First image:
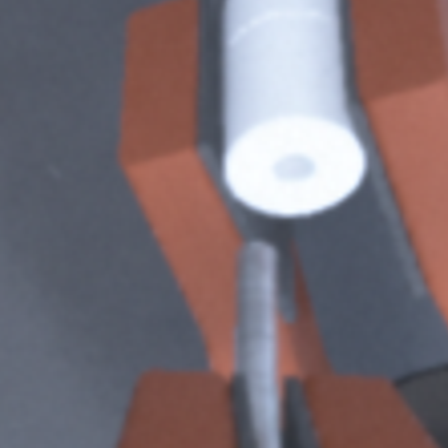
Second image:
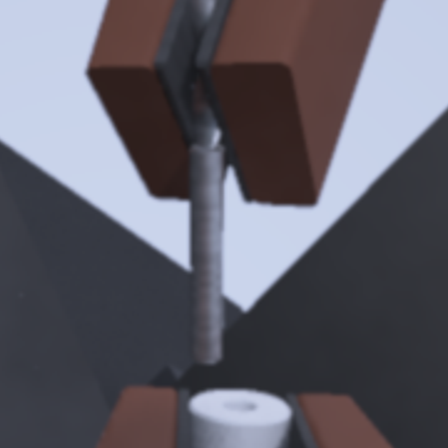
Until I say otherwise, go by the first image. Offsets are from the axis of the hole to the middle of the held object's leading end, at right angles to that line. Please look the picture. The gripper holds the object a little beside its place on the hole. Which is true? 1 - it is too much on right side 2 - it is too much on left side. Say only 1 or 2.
2

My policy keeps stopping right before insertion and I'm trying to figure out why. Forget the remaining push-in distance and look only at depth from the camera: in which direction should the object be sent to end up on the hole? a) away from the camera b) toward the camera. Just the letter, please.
b

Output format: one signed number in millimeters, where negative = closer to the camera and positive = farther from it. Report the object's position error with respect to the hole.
3.7

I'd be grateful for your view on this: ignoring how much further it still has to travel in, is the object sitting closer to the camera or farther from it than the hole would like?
farther

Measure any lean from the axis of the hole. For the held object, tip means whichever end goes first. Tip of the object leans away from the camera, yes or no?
No

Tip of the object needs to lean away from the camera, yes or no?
Yes
